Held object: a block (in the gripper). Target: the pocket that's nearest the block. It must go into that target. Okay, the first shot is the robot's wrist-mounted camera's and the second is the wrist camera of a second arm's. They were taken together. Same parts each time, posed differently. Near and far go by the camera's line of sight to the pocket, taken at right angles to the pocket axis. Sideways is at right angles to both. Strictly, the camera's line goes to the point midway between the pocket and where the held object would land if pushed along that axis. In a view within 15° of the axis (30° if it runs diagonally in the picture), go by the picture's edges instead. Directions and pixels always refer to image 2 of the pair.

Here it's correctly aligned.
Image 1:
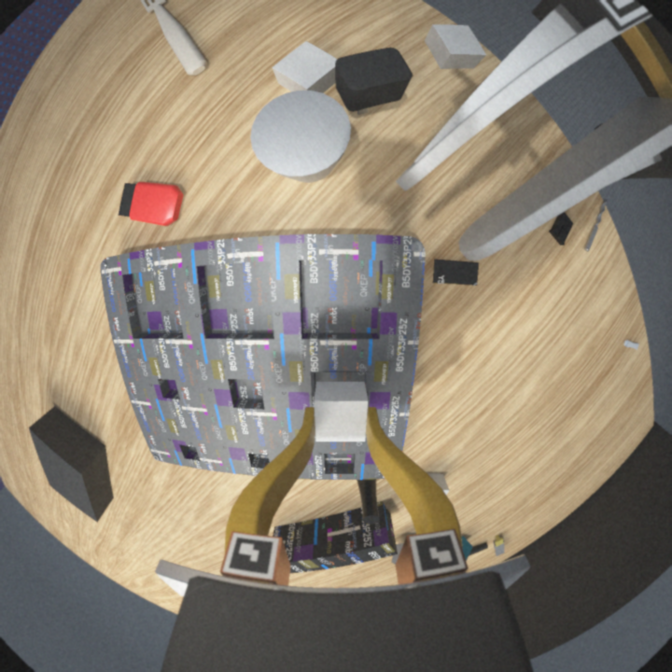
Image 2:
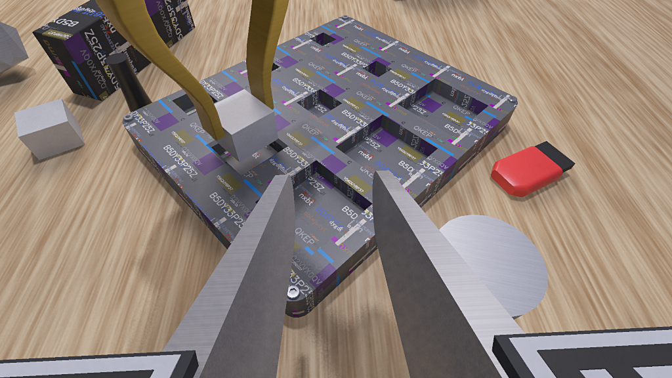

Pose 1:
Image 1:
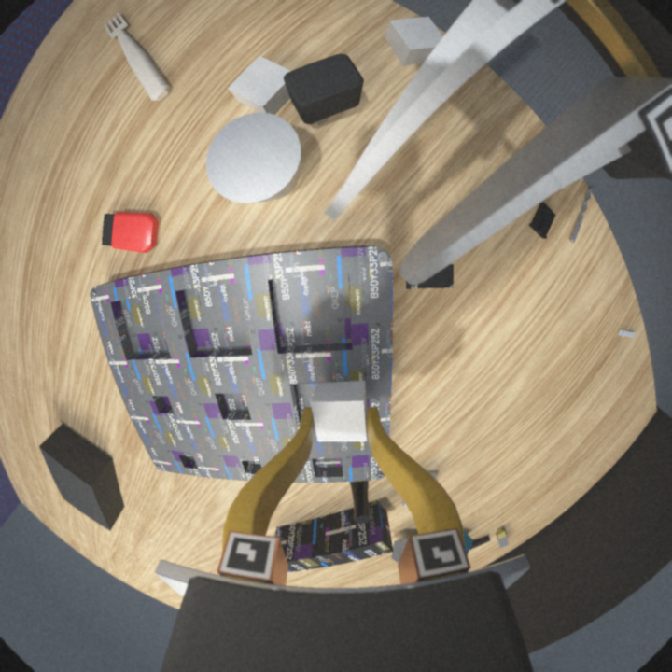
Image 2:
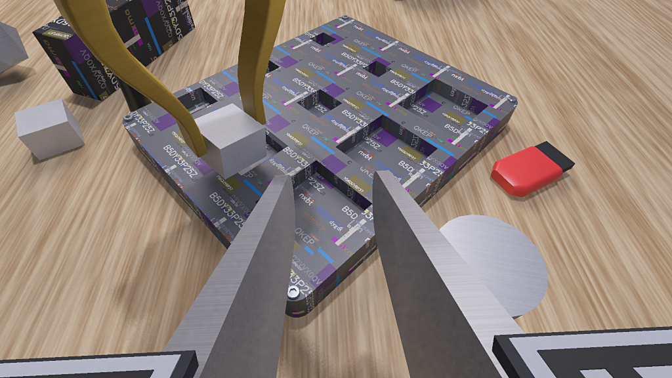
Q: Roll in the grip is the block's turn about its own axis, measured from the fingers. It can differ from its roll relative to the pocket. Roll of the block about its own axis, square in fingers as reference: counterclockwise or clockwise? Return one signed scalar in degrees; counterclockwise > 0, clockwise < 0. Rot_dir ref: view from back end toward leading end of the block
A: +6
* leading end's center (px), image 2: (231, 154)
